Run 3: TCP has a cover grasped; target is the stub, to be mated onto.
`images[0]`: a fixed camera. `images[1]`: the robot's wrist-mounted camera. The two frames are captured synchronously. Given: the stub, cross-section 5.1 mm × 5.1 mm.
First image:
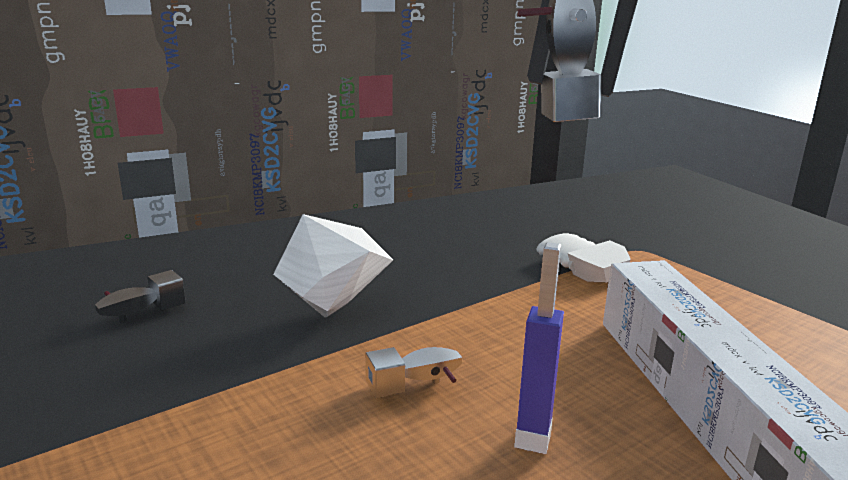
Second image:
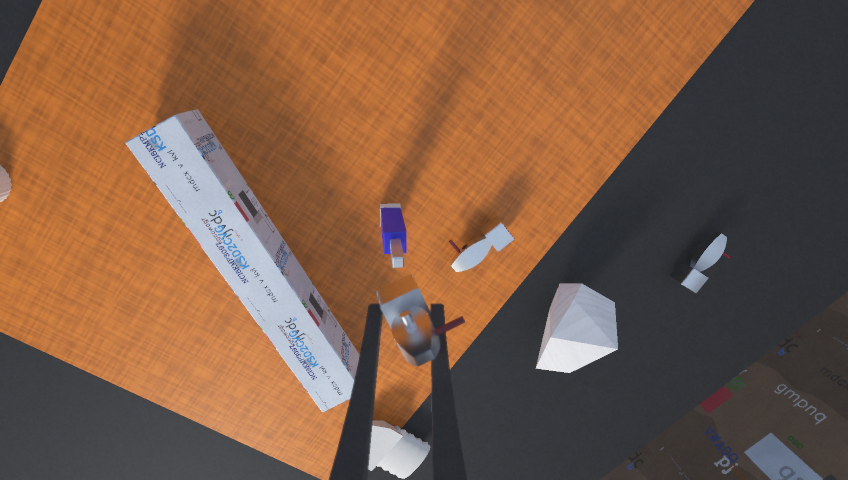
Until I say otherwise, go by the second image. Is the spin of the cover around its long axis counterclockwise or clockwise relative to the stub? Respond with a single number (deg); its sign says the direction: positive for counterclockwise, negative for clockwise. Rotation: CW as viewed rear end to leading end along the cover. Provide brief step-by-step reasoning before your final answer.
Across its leading end, its midline runs from (383, 306) to (419, 289)
Matched to the stub, that would run from (381, 299) to (421, 296)
So it's rolled about 23° counterclockwise
Answer: 23
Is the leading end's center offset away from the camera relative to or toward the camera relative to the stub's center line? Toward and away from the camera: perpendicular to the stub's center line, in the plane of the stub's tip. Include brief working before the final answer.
The second image: leading end at (401, 297), stub at (398, 262)
The first image: leading end at (569, 115), stub at (552, 245)
Let g be the gap along the axis, d the offset away from the second image's camera, and s the offset to the right in the second image
s ≈ -1.1 mm
In the second image it looks 12.5 mm out along the axis: 0.38 g + 0.93 d + 0.01 s = 12.5
In the first image it looks 39.3 mm out along the axis: 0.93 g + 0.38 d - 0.02 s = 39.3
Solving: g = 44.1 mm, d = -4.6 mm
Answer: toward
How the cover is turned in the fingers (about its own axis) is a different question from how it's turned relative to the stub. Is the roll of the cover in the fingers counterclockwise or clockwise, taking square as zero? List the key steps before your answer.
Across its leading end, its midline runs from (383, 306) to (419, 289)
Square in the fingers, that would run from (381, 299) to (421, 296)
So it's rolled about 23° counterclockwise
Answer: counterclockwise
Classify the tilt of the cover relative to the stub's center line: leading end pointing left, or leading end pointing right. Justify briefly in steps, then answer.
Leading end at (401, 297)
30 mm back along its center line: (417, 340)
If it were straight, that would be at (408, 341)
The difference has a component of 9.3 px right
At about 3.33 px/mm, that's 9.3 / 3.33 = 2.8 mm
Its rear end leans asin(2.8 / 30) = 5° that way, so its leading end points left
Answer: left
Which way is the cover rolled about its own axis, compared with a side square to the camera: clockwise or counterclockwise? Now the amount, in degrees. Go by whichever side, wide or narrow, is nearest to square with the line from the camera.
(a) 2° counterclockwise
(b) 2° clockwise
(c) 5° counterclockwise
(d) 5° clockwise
c
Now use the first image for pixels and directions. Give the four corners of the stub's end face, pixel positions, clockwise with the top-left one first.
(547, 242), (559, 243), (557, 248), (545, 246)
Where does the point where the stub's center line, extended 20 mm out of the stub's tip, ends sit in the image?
(558, 187)
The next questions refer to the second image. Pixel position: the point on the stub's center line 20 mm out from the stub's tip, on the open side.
(401, 281)
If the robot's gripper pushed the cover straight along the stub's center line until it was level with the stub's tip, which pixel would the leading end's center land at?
(394, 254)
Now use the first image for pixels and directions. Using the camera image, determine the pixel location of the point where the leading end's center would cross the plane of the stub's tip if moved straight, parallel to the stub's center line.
(556, 250)
